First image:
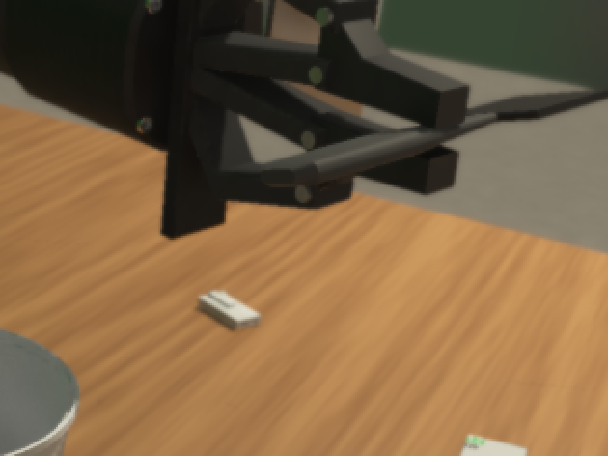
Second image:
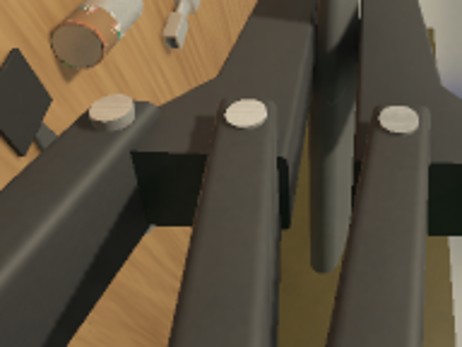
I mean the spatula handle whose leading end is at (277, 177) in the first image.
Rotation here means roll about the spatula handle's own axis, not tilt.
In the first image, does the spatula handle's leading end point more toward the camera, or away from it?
toward
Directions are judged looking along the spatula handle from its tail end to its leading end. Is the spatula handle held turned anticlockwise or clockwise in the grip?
clockwise
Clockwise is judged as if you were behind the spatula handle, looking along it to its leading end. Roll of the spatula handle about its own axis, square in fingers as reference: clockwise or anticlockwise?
clockwise
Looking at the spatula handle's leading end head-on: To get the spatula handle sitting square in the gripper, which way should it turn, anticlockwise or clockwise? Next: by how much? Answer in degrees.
19° clockwise
